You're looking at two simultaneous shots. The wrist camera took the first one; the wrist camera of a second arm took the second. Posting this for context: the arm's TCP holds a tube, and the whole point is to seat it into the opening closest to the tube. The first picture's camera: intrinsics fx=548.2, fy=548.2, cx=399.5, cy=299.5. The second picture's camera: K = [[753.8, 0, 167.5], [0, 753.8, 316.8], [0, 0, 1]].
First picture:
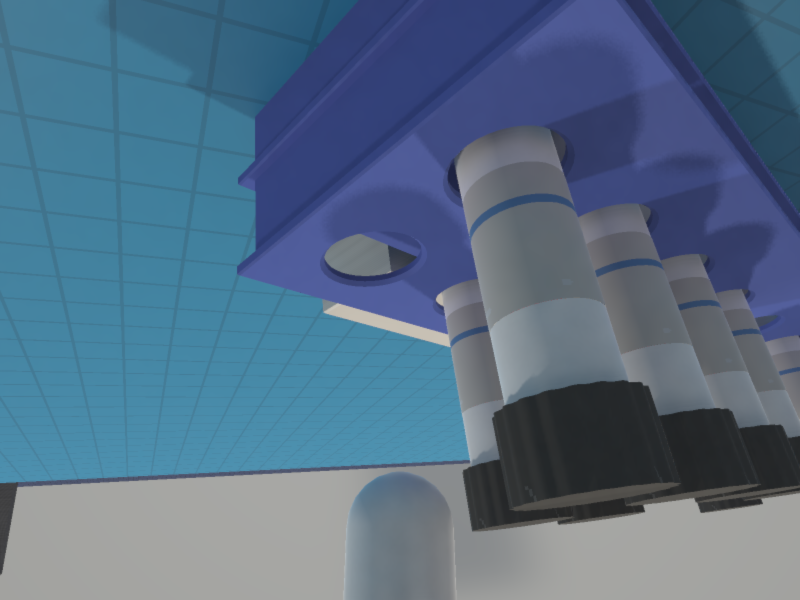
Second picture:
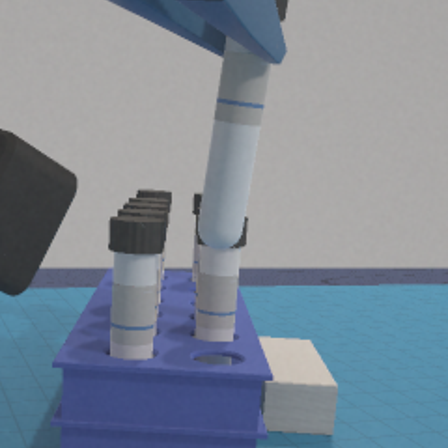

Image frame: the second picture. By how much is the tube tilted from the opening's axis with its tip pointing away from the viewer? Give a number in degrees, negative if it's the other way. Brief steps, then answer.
If it were straight, the tube would be seen about 82° from end-on
It's seen about 78° from end-on
Its tail end leans 82 - 78 = 4° toward the viewer, so its tip points away from the viewer
=> +4

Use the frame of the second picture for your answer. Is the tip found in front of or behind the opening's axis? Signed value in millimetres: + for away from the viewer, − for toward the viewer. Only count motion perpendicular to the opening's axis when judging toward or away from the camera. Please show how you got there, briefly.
The second picture: tip at x=216, y=248, opening at x=217, y=356
The first picture: tip at x=400, y=473, opening at x=374, y=261
Let g be the gap along the axis, d the offset away from the second picture's camera, and s the offset to the right in the second picture
s ≈ -3.3 mm
In the second picture it looks 38.7 mm out along the axis: 0.96 g + 0.27 d = 38.7
In the first picture it looks 0.2 mm across the axis (right is positive): 0.67 d - 0.75 s = 0.2
Solving: g = 41.3 mm, d = -3.4 mm
=> -3.4

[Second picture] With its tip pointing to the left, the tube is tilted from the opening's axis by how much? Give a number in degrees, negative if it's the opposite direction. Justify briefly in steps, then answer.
Tip at x=216, y=248
50 mm back along its center line: x=240, y=105
If it were straight, that would be at x=227, y=103
The difference has a component of 12.7 px to the right
At about 2.94 px/mm, that's 12.7 / 2.94 = 4.3 mm
Its tail end leans asin(4.3 / 50) = 5° that way, so its tip points to the left
=> +5
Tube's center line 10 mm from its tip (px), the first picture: x=400, y=543
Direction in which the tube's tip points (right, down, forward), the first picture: [0.00, -0.90, 0.44]
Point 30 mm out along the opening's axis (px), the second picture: x=223, y=278
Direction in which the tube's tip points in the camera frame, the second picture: [-0.14, 0.94, 0.31]
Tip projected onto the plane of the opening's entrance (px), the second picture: x=208, y=358
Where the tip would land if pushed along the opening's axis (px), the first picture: x=373, y=248
